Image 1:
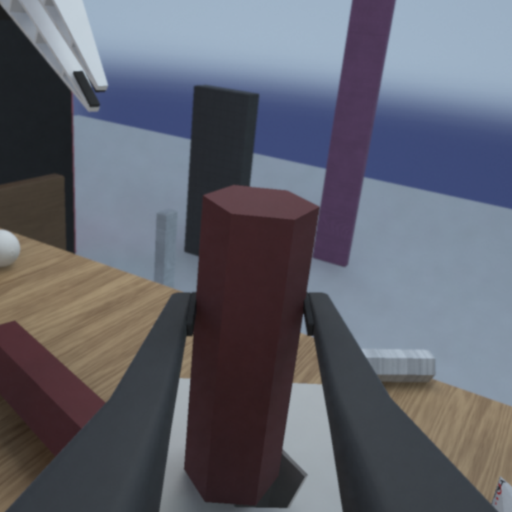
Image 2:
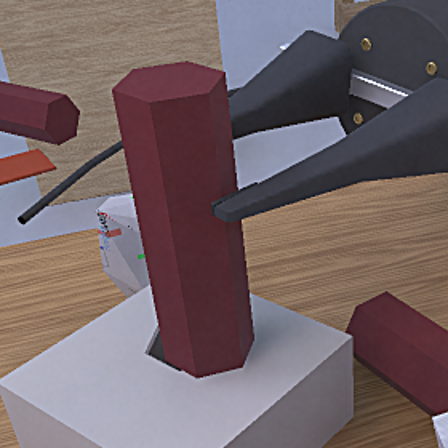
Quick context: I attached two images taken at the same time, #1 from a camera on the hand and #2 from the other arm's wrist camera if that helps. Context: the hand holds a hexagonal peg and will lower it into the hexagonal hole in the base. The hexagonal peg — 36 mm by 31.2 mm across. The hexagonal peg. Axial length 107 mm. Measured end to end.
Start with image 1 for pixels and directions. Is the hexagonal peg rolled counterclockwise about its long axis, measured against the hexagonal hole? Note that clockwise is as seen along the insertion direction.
no
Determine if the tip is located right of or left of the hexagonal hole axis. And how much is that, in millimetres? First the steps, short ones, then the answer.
Tip at (231, 472), hexagonal hole at (258, 473)
Gap along the axis ≈ 0.2 mm
Pushed straight in, it lands at (231, 472)
Its miss has a component of 27.2 px left
Scale that way ≈ 2.63 px/mm
Offset = 27.2 / 2.63 = 10.3 mm
So: left, 10.3 mm
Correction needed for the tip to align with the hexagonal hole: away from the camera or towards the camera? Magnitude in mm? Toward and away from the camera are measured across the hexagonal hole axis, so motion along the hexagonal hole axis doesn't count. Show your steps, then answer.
Image 1: tip at (231, 472), hexagonal hole at (258, 473)
Image 2: tip at (210, 349), hexagonal hole at (191, 340)
Let g be the gap along the axis, d the offset away from image 1's camera, and s the offset to the right in image 1
s ≈ -10.3 mm
In image 1 it looks -1.0 mm out along the axis: 0.74 g + 0.67 d + 0.02 s = -1.0
In image 2 it looks -4.7 mm out along the axis: 0.8 g - 0.31 d + 0.51 s = -4.7
Solving: g = 0.2 mm, d = -1.4 mm
So: away, 1.4 mm
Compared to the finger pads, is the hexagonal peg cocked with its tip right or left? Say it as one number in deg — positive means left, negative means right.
6
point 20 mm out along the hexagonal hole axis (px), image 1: (264, 431)
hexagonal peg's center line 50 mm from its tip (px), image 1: (243, 359)
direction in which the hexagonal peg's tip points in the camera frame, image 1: [-0.10, 0.91, 0.39]
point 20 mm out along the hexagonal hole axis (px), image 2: (184, 299)
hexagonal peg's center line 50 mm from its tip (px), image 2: (193, 239)
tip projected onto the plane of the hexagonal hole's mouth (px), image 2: (210, 349)
